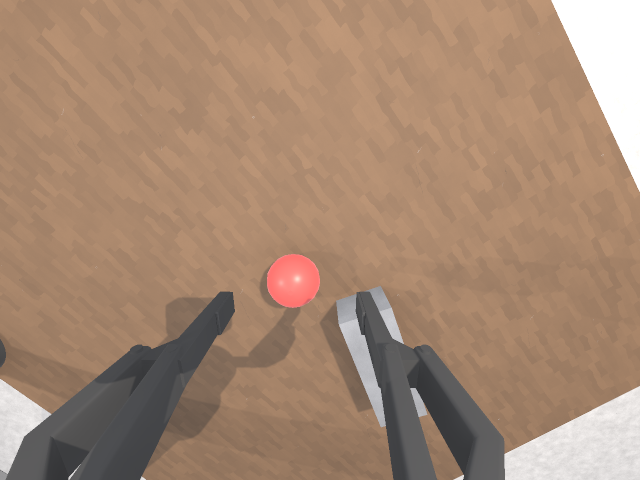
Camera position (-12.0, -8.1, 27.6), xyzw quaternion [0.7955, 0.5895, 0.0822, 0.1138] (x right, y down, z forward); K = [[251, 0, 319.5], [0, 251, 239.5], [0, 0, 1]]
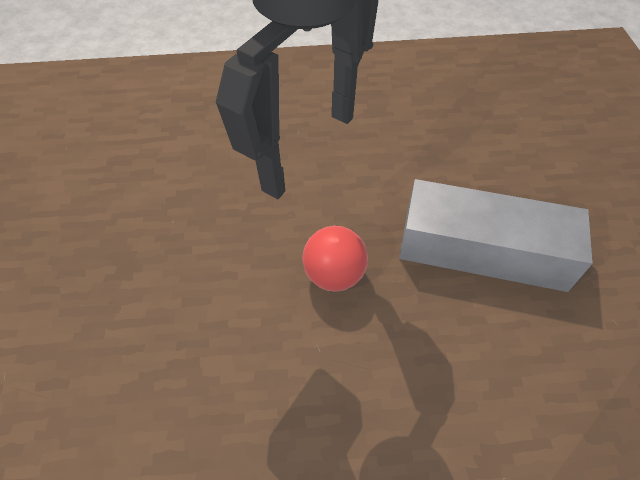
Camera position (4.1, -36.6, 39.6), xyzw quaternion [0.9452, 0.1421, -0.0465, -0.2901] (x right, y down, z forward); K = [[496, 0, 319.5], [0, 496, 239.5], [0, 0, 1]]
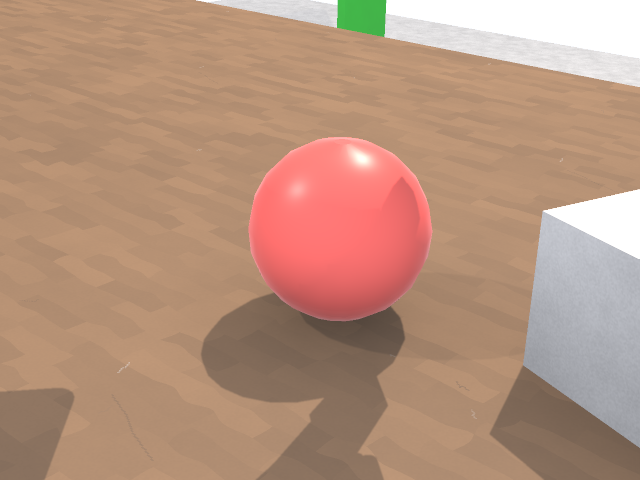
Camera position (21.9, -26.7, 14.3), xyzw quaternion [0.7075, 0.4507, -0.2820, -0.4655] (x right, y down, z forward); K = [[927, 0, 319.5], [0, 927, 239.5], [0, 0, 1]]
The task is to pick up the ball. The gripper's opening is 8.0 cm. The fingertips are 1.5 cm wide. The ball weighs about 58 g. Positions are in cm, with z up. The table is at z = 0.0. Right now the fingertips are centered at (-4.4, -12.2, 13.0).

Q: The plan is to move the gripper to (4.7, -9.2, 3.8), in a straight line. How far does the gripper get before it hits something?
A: About 11.8 cm

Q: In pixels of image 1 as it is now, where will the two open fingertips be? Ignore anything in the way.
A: (319, 323) and (392, 323)
